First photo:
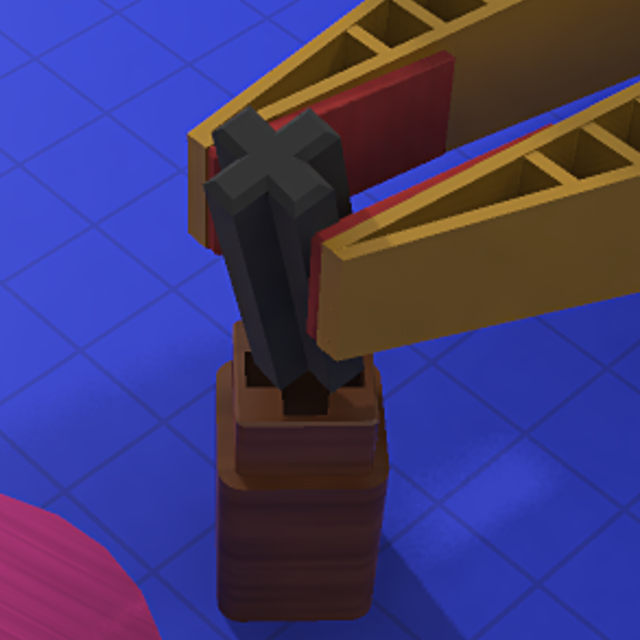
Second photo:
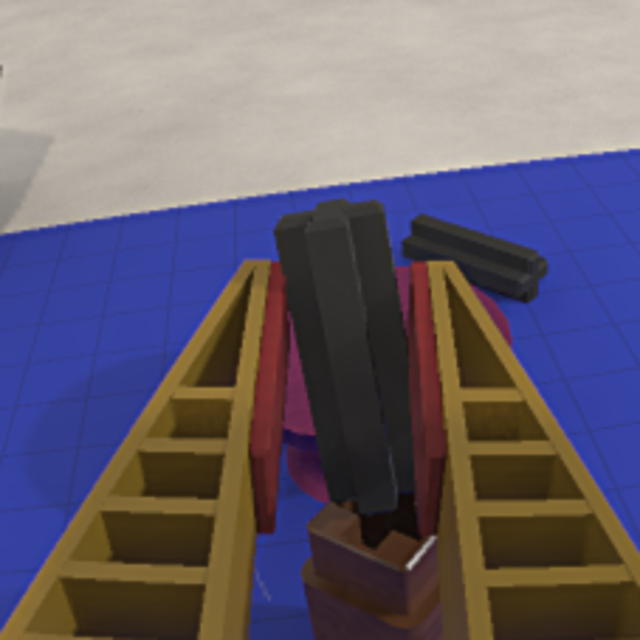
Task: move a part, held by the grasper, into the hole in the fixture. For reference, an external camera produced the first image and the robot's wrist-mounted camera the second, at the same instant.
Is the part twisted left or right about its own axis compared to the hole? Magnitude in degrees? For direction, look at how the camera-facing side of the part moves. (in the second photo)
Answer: Right, 35 deg
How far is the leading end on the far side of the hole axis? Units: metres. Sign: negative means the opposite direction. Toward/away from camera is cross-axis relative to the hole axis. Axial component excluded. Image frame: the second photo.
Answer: -0.0005
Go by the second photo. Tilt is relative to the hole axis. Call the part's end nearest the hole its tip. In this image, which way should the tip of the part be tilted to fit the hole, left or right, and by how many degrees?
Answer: Left, 4 degrees
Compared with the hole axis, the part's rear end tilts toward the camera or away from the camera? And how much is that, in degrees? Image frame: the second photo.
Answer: Away, 15 deg
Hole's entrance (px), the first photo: [304, 369]
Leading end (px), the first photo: [313, 346]
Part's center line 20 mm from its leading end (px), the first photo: [293, 257]
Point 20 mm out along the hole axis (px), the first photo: [312, 249]
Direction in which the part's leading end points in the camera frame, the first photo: [0.12, 0.40, 0.91]
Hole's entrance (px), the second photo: [387, 510]
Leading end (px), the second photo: [380, 491]
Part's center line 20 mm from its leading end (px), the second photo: [355, 354]
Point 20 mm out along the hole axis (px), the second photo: [376, 397]
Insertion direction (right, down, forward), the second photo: [0.09, 0.84, 0.53]
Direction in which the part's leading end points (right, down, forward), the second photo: [0.17, 0.94, 0.28]
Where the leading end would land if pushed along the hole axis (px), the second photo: [383, 513]
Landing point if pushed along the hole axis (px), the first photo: [311, 370]
